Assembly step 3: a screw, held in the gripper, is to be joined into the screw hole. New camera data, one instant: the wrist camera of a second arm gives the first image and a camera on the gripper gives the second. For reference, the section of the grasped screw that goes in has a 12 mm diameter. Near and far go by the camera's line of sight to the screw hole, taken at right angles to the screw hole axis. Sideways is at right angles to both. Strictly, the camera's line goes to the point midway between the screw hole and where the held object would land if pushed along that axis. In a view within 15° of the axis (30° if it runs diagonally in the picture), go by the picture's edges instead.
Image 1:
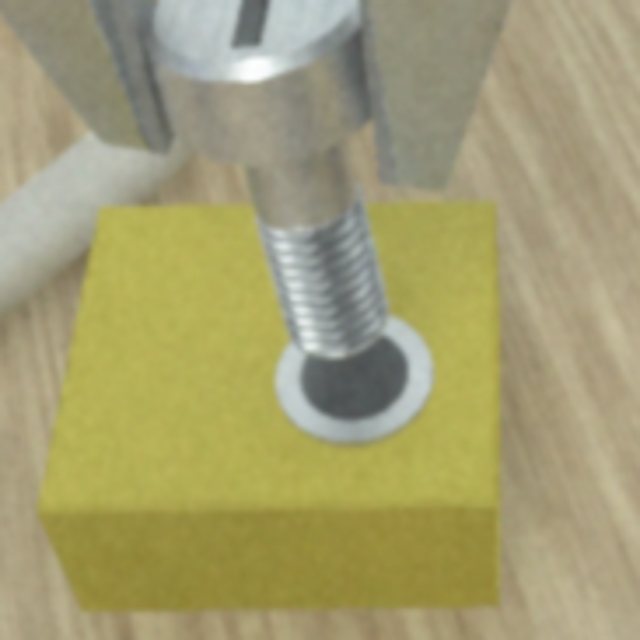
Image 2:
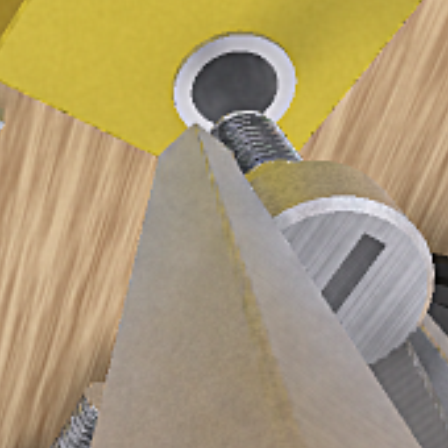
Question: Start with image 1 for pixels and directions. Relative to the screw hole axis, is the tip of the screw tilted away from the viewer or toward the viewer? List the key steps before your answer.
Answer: If it were straight, the screw would be seen about 36° from end-on
It's seen about 47° from end-on
Its rear end leans 47 - 36 = 11° away from the viewer, so its tip points toward the viewer
Final answer: Toward
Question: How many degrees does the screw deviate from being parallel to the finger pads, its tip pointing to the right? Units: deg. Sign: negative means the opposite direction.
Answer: 7
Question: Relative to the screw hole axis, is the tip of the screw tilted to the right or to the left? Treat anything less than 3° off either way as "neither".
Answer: Right
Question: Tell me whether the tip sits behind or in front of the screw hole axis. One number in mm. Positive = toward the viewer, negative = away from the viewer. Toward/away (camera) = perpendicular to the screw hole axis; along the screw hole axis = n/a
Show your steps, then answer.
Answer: Image 1: tip at [339, 323], screw hole at [354, 374]
Image 2: tip at [243, 146], screw hole at [234, 89]
Let g be the gap along the axis, d the offset away from image 1's camera, and s the offset to the right in image 1
s ≈ -0.8 mm
In image 1 it looks 6.0 mm out along the axis: 0.57 g + 0.82 d = 6.0
In image 2 it looks 8.2 mm out along the axis: 0.54 g - 0.61 d + 0.59 s = 8.2
Solving: g = 13.6 mm, d = -2.2 mm
Final answer: 2.2
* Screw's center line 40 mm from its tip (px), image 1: [265, 41]
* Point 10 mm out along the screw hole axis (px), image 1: [347, 326]
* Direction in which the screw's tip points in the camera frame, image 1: [0.12, 0.77, 0.62]
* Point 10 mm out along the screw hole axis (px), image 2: [249, 122]
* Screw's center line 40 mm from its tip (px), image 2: [321, 273]
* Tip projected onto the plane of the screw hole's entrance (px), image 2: [224, 99]
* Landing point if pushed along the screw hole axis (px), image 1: [350, 390]
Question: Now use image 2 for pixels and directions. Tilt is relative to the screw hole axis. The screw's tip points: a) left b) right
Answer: a
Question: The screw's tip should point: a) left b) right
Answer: b
